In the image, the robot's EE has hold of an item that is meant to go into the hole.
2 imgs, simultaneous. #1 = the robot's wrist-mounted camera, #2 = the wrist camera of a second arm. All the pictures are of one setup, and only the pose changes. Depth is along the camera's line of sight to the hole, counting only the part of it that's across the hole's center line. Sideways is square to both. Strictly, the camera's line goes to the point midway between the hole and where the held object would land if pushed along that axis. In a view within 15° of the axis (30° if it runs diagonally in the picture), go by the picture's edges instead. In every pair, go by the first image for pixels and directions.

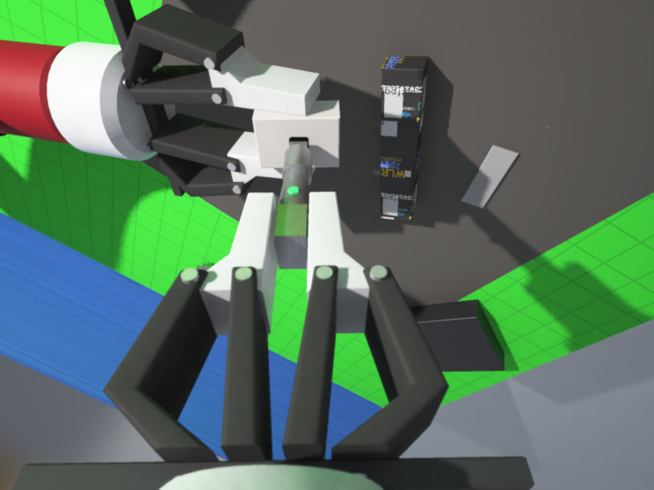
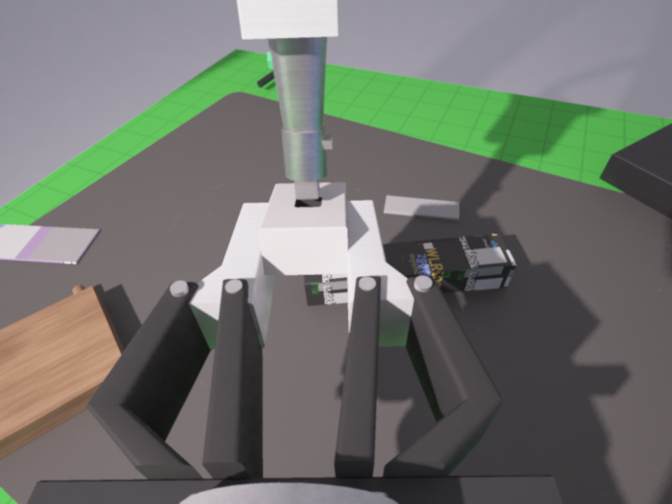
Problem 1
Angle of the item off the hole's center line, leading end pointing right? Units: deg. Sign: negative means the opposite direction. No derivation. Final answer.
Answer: 0
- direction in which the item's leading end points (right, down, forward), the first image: [-0.01, -0.72, 0.69]

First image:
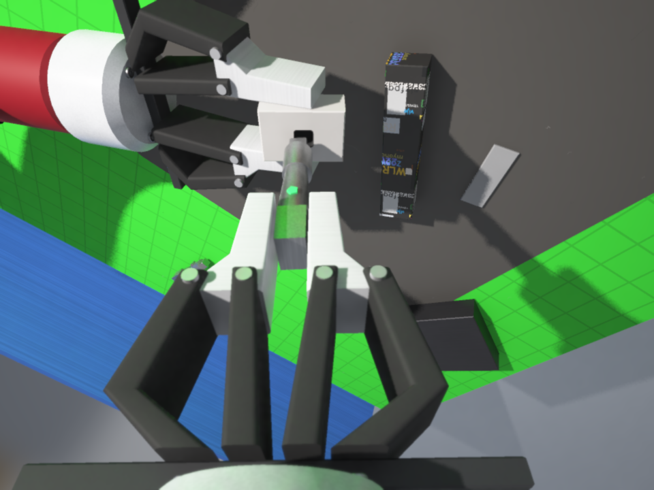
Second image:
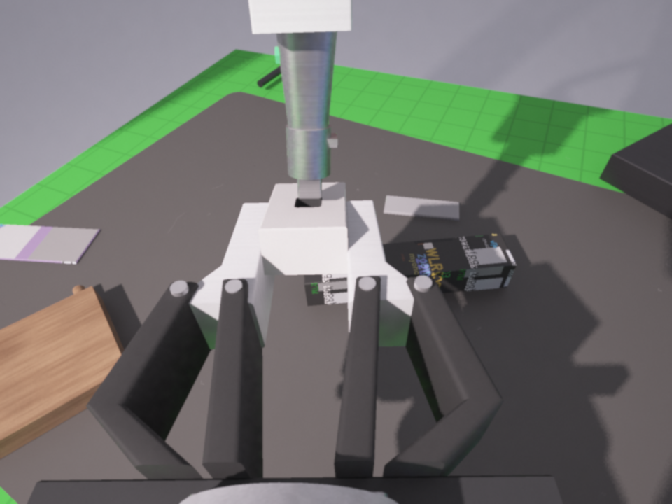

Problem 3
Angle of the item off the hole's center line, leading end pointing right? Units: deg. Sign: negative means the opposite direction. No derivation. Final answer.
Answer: 0
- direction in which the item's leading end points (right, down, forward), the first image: [-0.01, -0.75, 0.66]

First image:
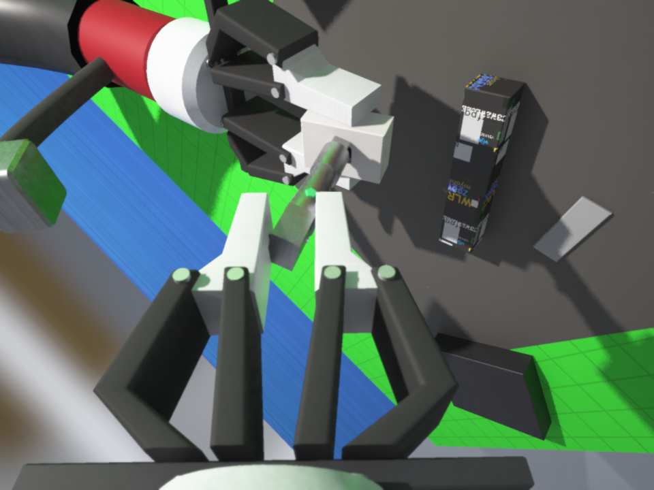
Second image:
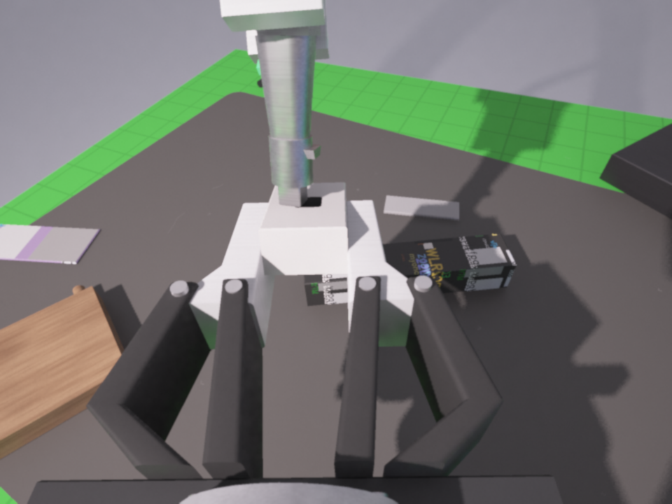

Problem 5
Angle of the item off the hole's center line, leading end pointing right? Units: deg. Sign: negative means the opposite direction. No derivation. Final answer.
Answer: -2
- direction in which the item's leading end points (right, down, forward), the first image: [0.33, -0.73, 0.60]

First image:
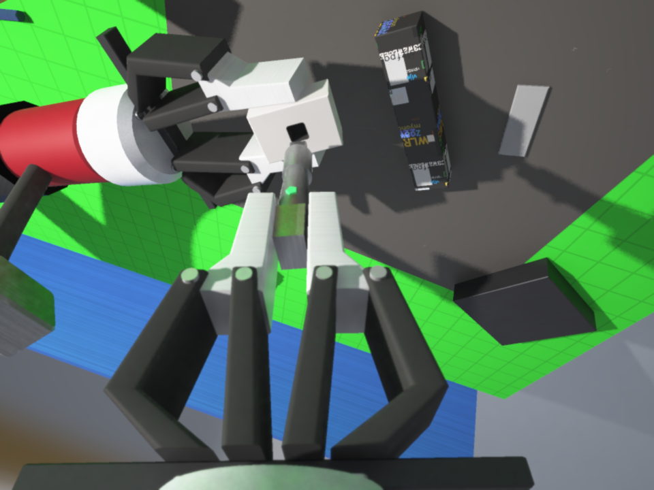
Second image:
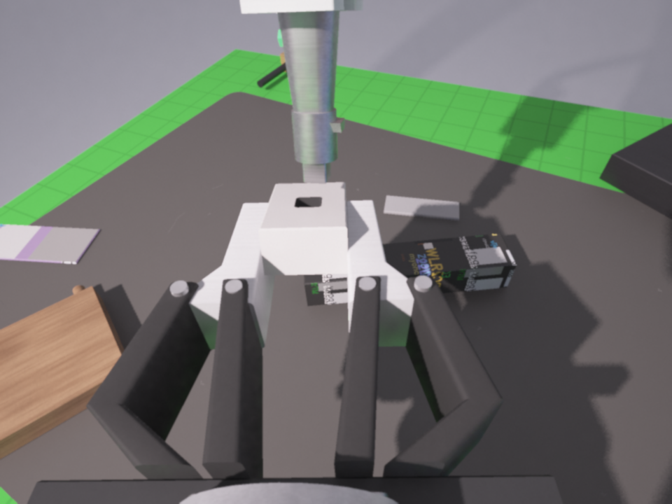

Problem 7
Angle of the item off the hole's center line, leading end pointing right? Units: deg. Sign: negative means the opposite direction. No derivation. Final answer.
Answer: 0
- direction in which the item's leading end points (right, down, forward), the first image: [-0.01, -0.72, 0.69]

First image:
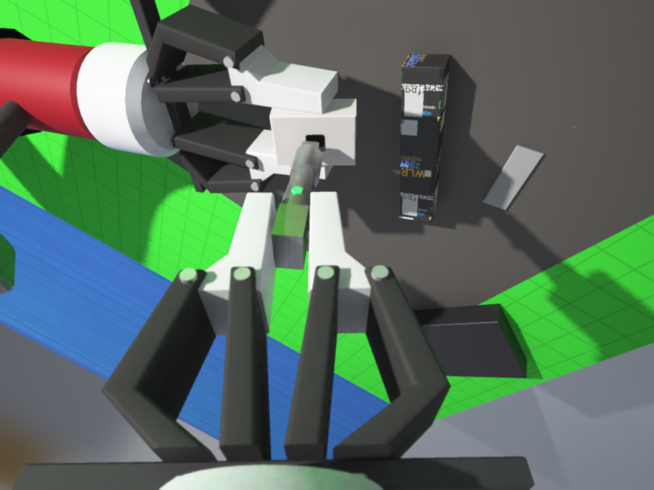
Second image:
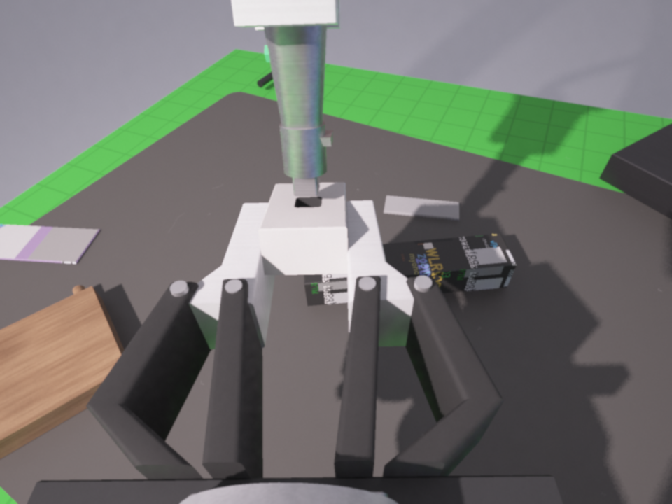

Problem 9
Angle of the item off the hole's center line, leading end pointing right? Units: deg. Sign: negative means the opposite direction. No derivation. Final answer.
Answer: 2
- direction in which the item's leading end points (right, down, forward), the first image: [0.09, -0.72, 0.69]
